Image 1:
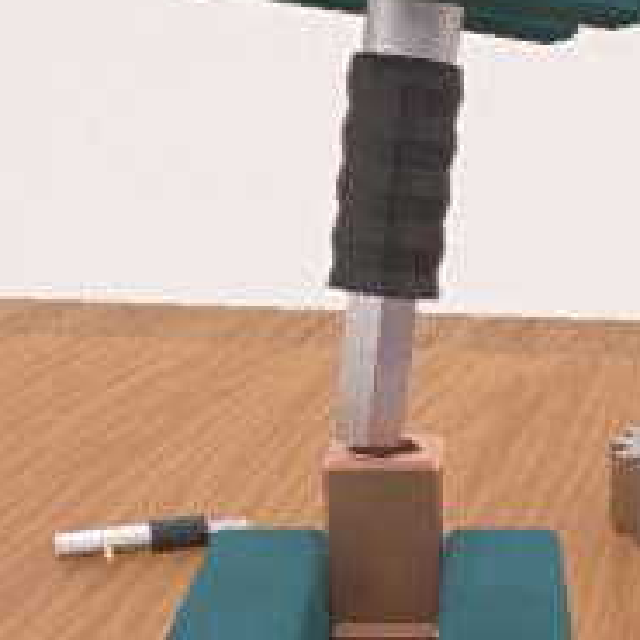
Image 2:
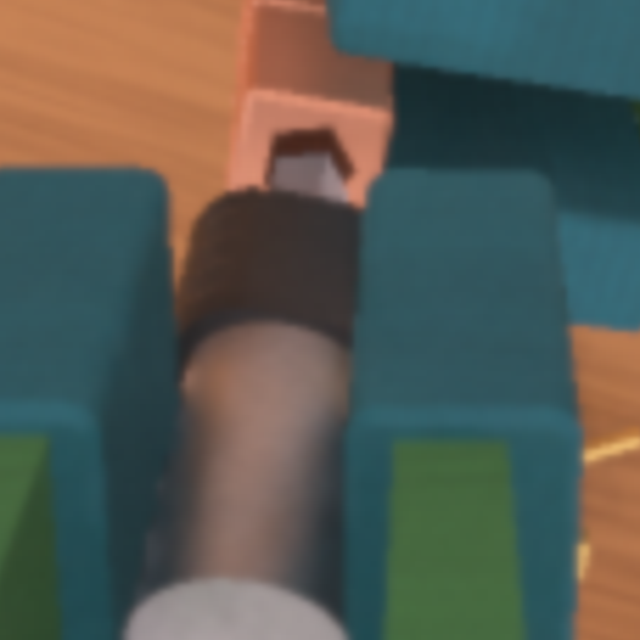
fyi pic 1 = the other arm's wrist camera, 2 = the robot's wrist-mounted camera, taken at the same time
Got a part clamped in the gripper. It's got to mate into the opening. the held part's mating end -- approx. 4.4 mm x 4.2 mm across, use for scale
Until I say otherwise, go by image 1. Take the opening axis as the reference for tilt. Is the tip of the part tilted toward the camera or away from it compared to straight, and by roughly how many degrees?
Toward the camera, 3°
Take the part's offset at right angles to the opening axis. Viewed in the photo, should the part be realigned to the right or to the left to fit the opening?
Right
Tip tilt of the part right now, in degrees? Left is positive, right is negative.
+8°
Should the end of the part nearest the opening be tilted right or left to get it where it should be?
right
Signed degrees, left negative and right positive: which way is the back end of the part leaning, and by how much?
+8°
